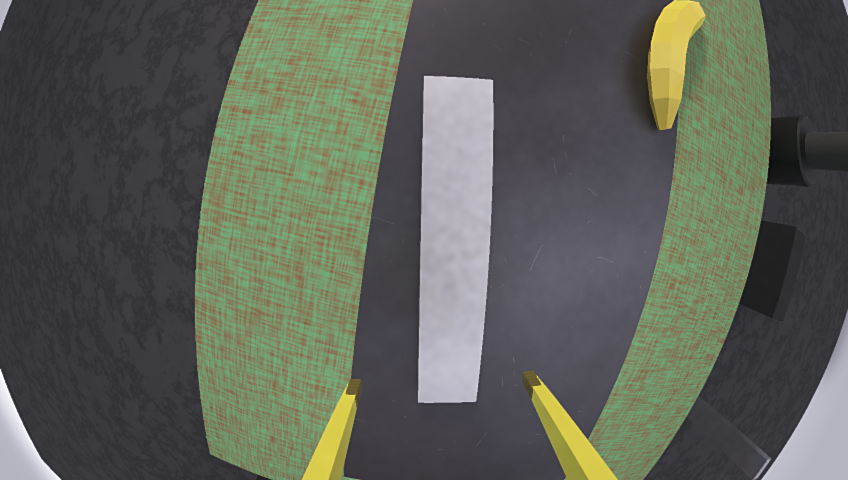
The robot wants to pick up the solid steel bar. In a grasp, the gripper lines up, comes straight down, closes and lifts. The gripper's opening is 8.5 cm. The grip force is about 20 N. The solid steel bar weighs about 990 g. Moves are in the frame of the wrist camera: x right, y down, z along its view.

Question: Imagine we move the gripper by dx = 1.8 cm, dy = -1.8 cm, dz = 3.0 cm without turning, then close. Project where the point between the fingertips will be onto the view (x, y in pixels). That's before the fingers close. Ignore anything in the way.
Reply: (470, 334)

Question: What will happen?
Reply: The fingers miss it, and close on air.

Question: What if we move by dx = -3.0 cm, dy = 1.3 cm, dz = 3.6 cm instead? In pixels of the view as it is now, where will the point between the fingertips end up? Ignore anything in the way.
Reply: (391, 377)

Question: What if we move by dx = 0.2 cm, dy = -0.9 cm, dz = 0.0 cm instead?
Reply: (447, 366)

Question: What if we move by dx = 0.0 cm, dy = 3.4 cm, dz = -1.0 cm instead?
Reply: (443, 445)
